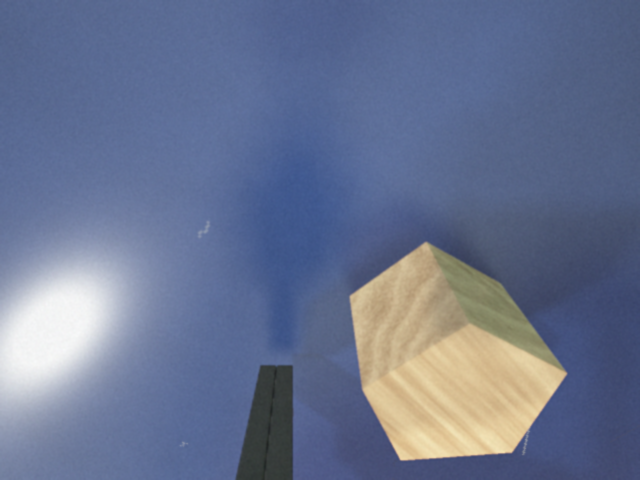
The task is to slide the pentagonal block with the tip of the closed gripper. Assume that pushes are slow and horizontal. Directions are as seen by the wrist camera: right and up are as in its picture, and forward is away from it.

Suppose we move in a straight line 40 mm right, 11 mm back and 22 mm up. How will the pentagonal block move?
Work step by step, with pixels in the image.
The push goes from (277, 389) to (403, 332).
In the image, it goes mostly right.
The center of mass is at (440, 349). Projected to the push's height, it's at (435, 338).
The push's line passes above the center of mass.
Pushing right, above the center of mass, turns it clockwise.
Answer: It slides, and turns clockwise by about 25° (seen from above).
